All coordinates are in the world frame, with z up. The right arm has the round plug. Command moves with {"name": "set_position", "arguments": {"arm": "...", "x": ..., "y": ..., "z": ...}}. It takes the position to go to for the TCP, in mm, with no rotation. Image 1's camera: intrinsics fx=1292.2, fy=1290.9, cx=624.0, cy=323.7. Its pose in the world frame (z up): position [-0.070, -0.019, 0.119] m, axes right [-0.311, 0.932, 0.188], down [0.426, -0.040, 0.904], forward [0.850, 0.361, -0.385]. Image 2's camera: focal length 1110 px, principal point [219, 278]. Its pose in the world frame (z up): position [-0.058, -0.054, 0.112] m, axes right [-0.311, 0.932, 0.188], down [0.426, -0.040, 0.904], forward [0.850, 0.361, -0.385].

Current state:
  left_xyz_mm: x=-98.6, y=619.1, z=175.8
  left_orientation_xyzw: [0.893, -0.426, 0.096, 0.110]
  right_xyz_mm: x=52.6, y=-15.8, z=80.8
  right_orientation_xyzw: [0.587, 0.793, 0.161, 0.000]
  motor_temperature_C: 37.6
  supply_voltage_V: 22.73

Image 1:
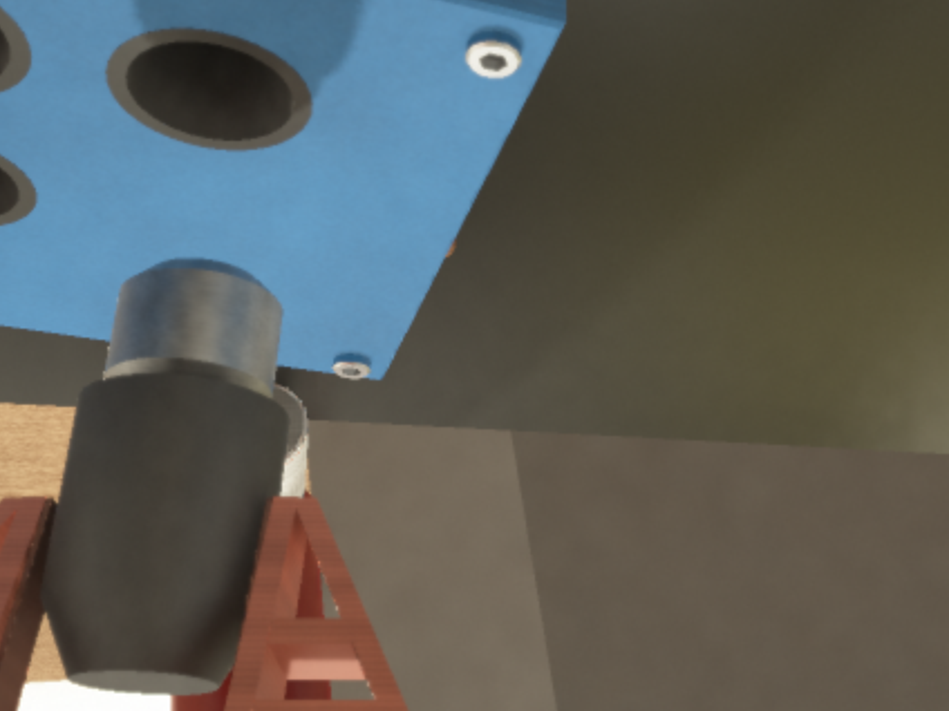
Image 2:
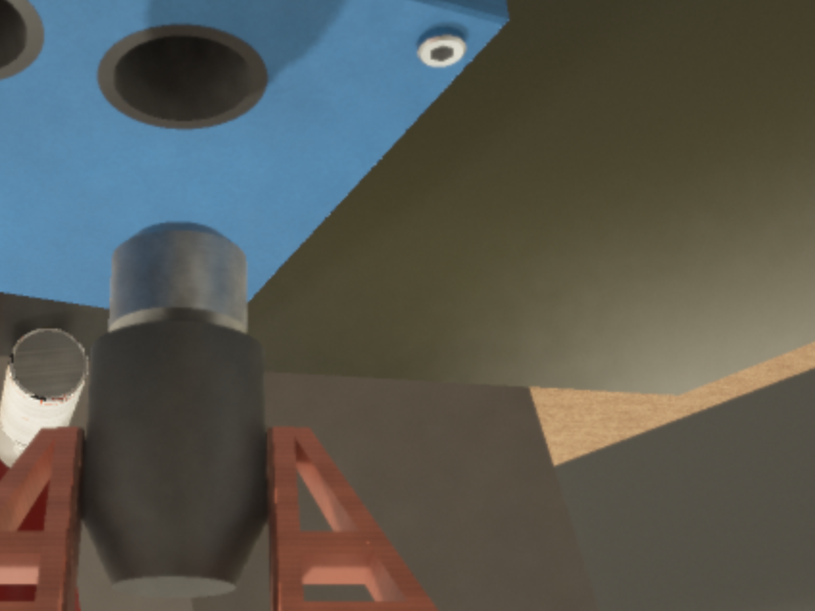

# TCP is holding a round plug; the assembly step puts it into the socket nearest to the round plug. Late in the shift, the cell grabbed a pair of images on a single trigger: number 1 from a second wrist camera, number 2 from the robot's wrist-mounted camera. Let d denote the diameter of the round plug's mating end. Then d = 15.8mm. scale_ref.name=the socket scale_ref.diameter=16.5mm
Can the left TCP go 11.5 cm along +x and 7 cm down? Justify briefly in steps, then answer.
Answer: Now at x=-98.6, y=619.1, z=175.8
Move by x=115.0, y=0.0, z=-70.0
x: -98.6 + 115.0 = 16.4
y: 619.1 + 0.0 = 619.1
z: 175.8 - 70.0 = 105.8
=> {"name": "set_position", "arguments": {"arm": "left", "x": 16.4, "y": 619.1, "z": 105.8}}
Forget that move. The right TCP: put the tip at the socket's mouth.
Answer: {"name": "set_position", "arguments": {"arm": "right", "x": 44.8, "y": -14.5, "z": 63.1}}
